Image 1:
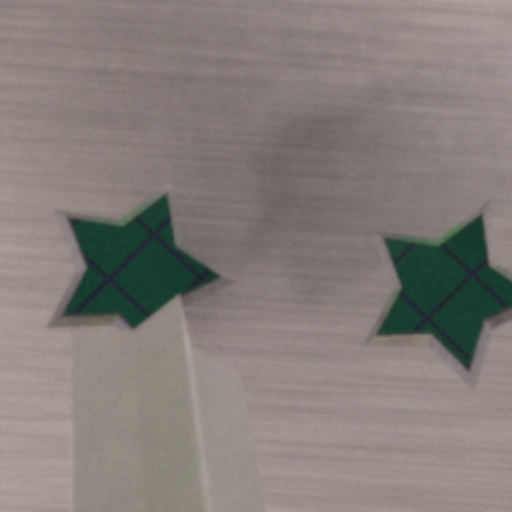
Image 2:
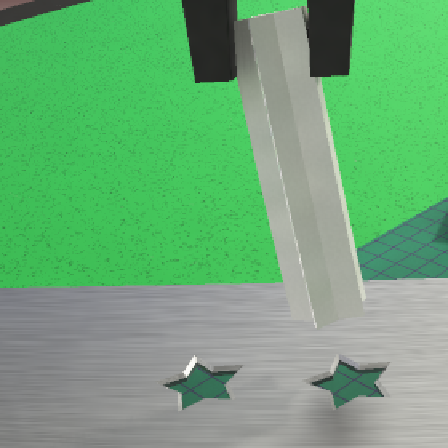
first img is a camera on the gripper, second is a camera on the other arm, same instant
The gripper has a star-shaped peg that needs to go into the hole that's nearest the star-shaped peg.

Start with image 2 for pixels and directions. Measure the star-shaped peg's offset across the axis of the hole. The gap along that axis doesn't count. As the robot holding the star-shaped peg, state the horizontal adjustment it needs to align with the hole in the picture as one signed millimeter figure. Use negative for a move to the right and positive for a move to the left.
-3.0 mm
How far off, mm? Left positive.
3.0 mm
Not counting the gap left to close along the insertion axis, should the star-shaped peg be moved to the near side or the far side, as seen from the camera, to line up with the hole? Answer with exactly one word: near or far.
near
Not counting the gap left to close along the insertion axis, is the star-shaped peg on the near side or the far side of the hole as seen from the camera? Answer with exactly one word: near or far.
far
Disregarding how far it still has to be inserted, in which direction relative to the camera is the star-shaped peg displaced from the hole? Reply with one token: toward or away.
away
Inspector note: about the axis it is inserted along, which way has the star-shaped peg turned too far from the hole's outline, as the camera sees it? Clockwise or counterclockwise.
counterclockwise
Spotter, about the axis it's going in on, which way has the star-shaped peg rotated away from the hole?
Counterclockwise
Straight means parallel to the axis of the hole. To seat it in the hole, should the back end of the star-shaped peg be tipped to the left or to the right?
right
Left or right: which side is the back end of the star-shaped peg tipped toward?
Left
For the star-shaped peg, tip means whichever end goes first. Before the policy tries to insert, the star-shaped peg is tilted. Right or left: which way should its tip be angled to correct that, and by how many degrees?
Left, 8 degrees
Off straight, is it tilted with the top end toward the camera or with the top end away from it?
Top away
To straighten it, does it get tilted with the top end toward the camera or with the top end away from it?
Top toward
